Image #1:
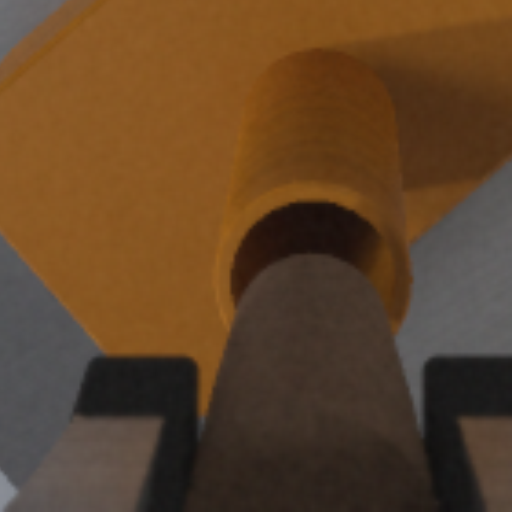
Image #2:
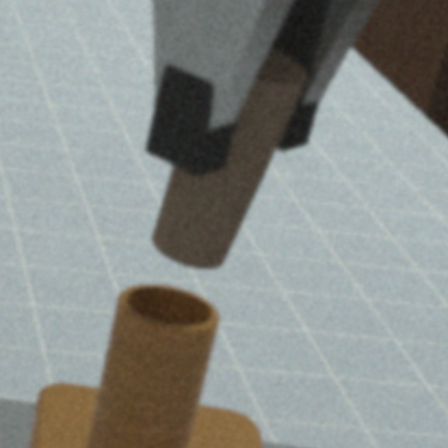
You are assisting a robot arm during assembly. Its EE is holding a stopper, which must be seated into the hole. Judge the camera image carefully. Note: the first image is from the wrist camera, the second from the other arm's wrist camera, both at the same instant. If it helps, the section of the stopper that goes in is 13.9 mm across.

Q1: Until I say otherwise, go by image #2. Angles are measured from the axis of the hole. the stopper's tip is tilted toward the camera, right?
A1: no
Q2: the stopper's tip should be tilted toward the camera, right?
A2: yes
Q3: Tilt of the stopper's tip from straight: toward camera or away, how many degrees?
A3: Away, 6°
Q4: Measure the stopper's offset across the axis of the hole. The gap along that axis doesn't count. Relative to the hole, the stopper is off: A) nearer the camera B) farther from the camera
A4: A
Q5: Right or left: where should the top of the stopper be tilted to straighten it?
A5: left
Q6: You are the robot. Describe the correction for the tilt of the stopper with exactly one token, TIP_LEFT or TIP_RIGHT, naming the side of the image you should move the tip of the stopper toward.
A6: TIP_RIGHT
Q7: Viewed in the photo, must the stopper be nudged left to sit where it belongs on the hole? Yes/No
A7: Yes
